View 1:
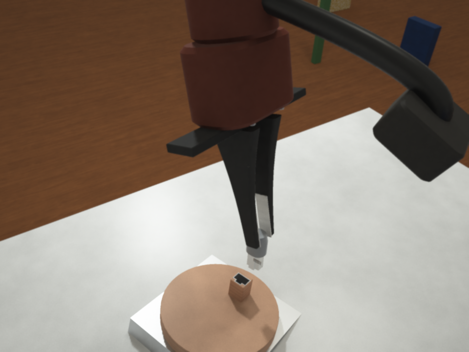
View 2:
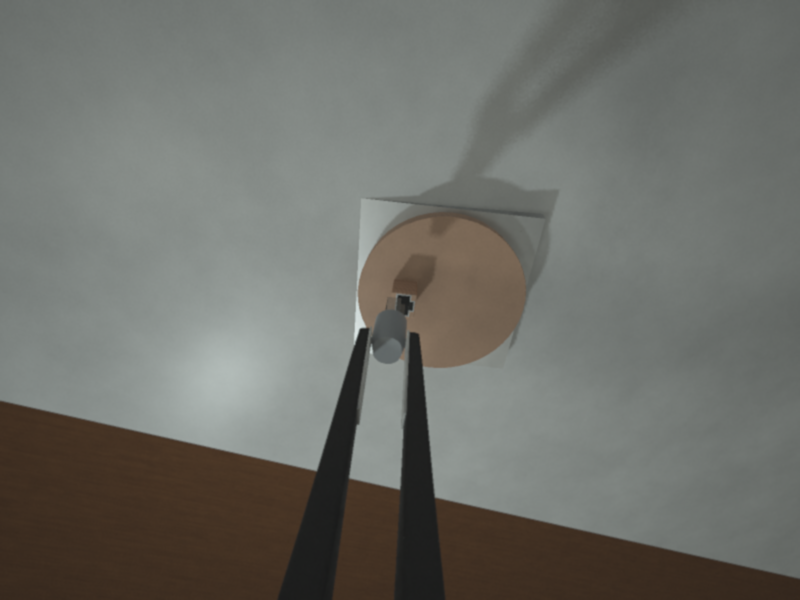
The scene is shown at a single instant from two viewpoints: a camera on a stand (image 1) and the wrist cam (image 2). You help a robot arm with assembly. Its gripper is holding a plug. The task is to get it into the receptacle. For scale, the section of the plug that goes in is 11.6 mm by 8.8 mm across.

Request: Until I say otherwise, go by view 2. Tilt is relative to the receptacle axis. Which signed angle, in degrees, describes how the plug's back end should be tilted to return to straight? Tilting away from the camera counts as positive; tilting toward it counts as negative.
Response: -4°

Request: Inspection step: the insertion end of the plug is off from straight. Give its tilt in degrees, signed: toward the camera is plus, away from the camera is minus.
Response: 4°

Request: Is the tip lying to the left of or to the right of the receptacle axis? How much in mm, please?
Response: Left, 5 mm

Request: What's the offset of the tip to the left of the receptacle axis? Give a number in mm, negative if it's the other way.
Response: +5

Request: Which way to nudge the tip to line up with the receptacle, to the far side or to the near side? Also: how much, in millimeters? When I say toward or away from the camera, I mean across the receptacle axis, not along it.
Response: Far side, 7 mm

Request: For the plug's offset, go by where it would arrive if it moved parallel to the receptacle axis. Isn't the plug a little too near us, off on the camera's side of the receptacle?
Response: Yes
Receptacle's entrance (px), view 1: (241, 279)
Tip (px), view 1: (254, 265)
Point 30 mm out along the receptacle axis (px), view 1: (246, 253)
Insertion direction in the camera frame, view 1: [-0.12, 0.83, 0.55]
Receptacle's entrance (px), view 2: (402, 305)
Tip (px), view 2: (393, 307)
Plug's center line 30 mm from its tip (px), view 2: (387, 345)
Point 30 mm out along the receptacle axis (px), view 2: (399, 334)
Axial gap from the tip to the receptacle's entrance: 18 mm
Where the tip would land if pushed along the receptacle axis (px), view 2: (396, 292)
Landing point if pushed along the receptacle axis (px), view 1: (251, 280)
